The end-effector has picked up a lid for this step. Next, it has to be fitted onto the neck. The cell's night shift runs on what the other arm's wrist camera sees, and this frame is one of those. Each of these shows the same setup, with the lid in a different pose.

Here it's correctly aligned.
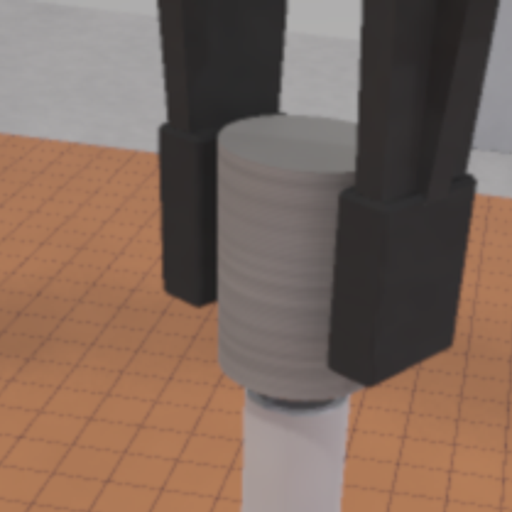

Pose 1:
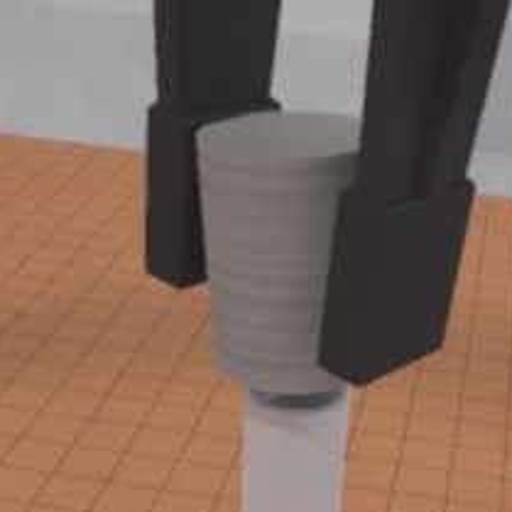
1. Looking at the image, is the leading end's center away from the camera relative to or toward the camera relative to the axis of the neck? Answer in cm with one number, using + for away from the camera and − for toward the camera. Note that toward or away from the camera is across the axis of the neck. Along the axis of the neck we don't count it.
-0.03

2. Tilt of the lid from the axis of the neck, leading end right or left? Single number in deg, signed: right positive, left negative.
4.4

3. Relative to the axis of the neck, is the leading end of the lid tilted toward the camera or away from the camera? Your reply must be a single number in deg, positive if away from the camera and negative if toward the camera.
-1.9
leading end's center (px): (296, 358)
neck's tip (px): (297, 388)
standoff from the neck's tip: 0.37 cm

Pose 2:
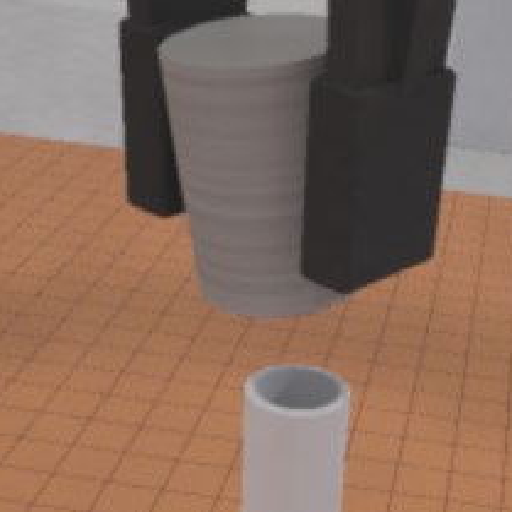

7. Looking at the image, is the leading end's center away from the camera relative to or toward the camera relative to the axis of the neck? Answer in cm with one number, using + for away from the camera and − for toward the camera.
0.12

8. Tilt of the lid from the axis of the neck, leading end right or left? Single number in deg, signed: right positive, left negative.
8.4

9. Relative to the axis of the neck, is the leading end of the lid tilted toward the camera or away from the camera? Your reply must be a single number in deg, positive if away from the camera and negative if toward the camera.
2.5
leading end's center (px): (282, 280)
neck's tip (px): (297, 388)
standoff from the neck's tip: 1.19 cm

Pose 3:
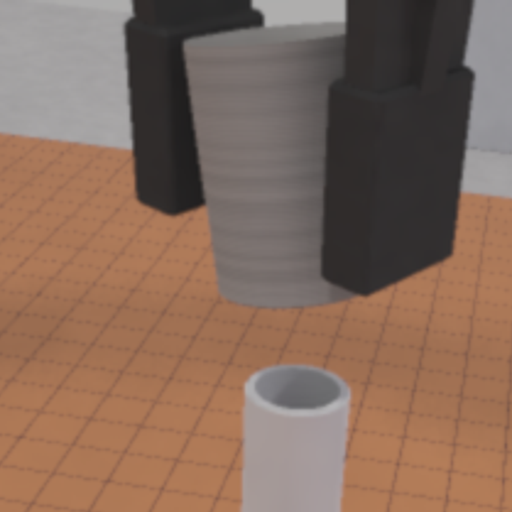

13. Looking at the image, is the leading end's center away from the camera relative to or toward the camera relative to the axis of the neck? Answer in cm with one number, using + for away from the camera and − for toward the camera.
0.02

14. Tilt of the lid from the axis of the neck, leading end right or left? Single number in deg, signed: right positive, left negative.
8.8

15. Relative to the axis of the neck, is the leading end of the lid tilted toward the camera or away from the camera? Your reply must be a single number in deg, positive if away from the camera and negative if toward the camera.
-6.7
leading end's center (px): (302, 283)
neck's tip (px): (297, 388)
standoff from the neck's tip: 1.22 cm

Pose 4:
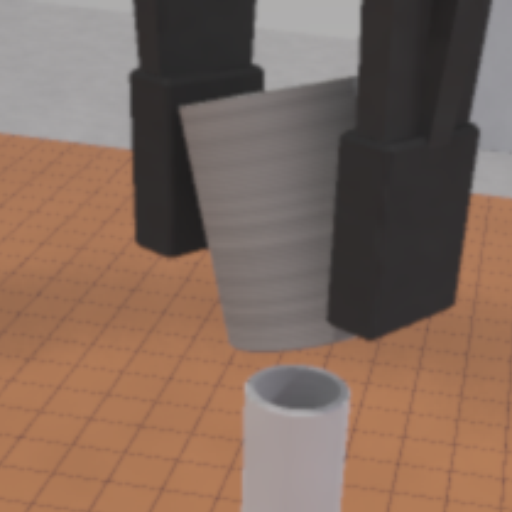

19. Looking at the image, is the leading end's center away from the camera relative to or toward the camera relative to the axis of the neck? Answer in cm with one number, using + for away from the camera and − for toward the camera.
-0.11

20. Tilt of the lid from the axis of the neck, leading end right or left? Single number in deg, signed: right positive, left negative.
13.4

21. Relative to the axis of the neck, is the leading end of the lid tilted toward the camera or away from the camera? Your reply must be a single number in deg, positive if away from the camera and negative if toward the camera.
-13.0
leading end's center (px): (311, 329)
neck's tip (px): (297, 388)
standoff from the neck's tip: 0.76 cm

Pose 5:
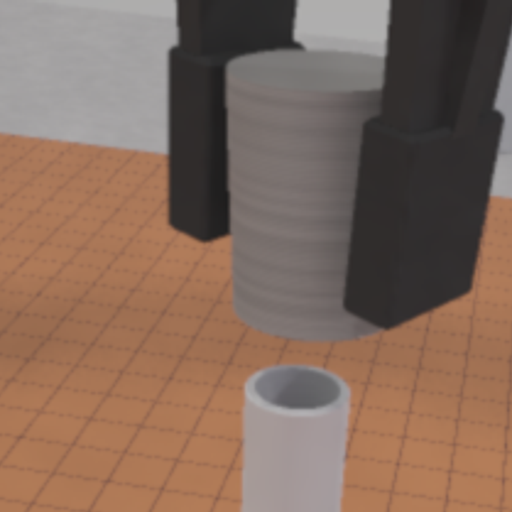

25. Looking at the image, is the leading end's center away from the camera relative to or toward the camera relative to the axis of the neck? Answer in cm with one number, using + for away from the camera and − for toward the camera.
0.01

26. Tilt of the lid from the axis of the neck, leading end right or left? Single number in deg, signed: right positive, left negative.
2.3

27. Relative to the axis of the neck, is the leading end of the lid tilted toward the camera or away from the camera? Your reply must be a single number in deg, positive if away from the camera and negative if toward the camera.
-1.6
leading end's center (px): (317, 308)
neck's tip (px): (297, 388)
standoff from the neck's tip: 0.95 cm

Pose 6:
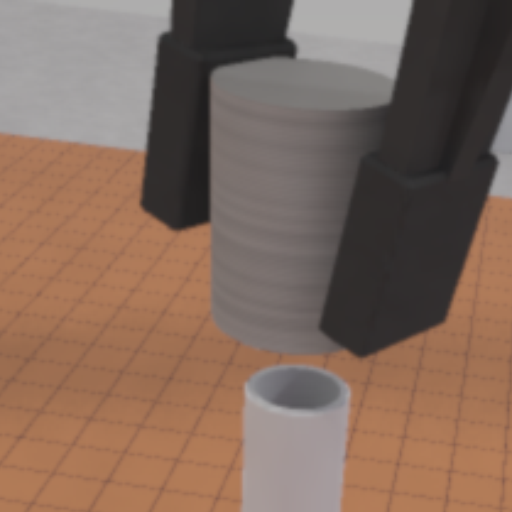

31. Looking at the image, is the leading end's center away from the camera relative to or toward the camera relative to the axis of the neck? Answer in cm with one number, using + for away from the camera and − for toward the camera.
-0.07

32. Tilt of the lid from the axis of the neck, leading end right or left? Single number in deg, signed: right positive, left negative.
-0.1

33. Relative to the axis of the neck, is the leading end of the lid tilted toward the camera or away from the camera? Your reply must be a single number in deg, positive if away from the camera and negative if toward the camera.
0.0
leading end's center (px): (295, 318)
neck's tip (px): (297, 388)
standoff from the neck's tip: 0.86 cm
